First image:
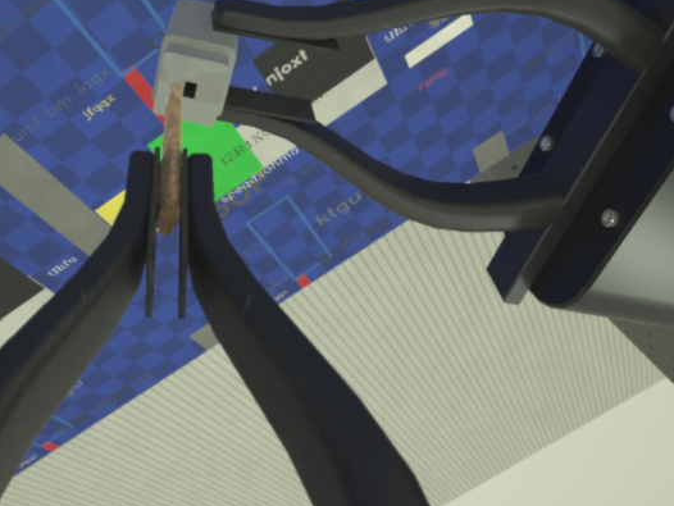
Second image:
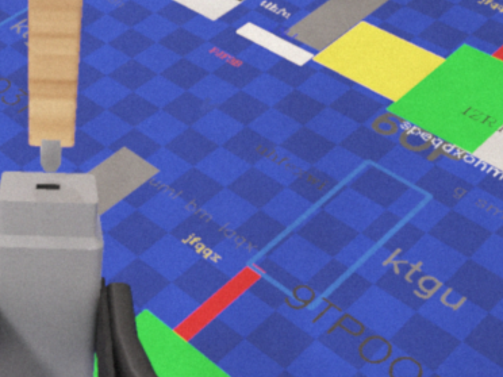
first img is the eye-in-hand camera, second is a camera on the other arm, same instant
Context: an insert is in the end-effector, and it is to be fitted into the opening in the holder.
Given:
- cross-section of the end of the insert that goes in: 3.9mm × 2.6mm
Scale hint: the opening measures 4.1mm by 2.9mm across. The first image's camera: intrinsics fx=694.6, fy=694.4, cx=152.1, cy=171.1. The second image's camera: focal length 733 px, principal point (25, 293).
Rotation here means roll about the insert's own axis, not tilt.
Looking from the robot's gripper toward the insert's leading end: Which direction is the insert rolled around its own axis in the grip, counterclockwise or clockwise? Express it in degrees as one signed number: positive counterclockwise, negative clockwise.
-11.4
